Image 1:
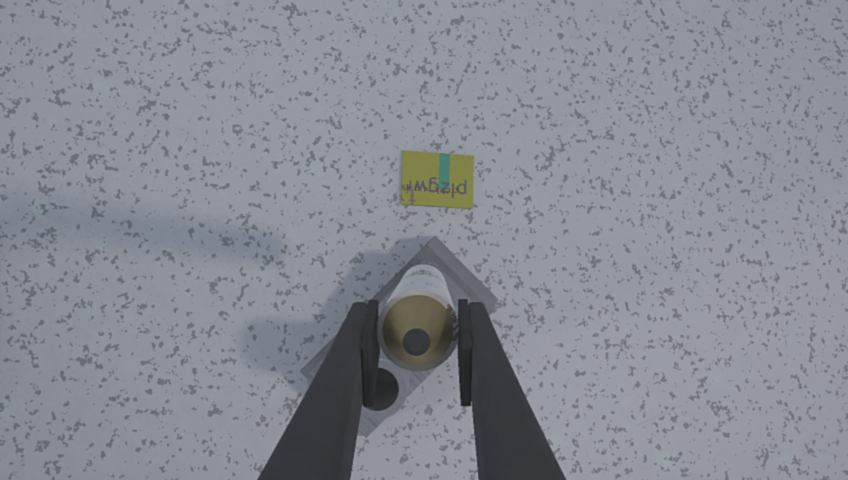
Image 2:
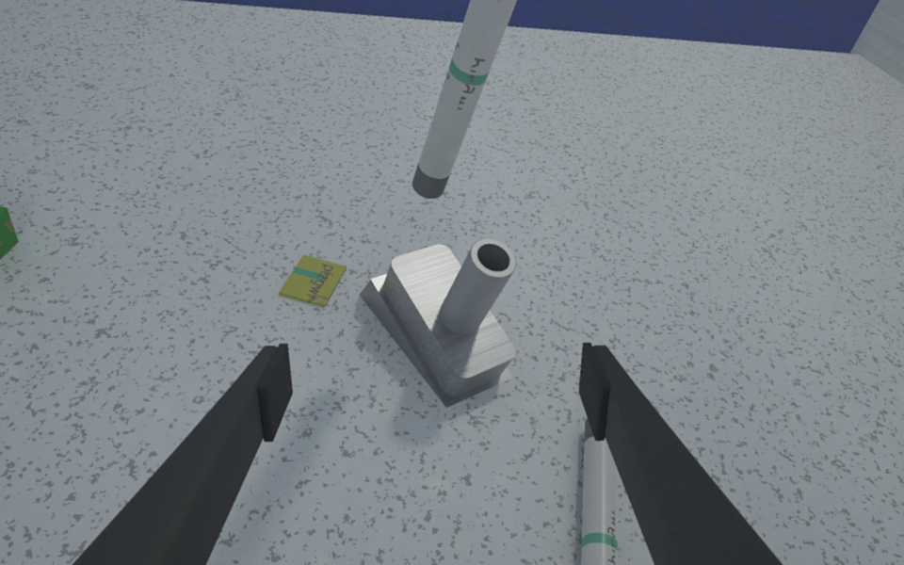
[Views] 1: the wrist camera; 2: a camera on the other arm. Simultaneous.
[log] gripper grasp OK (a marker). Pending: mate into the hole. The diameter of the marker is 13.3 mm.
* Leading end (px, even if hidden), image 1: (423, 284)
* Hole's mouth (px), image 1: (377, 389)
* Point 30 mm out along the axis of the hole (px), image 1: (368, 414)
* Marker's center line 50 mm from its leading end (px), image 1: (422, 298)
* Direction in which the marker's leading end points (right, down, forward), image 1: [-0.01, 0.00, 1.00]
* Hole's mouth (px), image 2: (493, 257)
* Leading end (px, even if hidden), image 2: (427, 188)
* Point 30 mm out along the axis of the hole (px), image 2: (521, 209)
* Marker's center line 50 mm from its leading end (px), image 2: (462, 89)
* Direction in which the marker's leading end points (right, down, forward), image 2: [-0.27, 0.57, 0.77]
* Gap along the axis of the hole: 7.9 mm
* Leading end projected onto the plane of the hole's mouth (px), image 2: (422, 201)
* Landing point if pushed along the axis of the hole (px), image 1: (424, 281)
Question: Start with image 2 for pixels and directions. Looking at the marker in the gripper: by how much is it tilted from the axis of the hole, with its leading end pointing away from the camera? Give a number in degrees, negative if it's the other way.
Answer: 0
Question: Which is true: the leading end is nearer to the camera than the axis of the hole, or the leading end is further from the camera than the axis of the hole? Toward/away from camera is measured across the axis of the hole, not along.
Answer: Further
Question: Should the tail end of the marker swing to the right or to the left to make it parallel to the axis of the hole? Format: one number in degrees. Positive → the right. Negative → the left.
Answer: 1
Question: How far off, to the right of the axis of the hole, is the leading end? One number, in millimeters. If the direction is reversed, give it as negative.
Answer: -36.0
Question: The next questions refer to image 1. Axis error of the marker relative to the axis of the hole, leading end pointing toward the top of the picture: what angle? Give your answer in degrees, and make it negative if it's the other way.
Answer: -1
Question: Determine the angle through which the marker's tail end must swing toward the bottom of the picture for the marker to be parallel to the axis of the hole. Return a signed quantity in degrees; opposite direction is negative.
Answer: 1
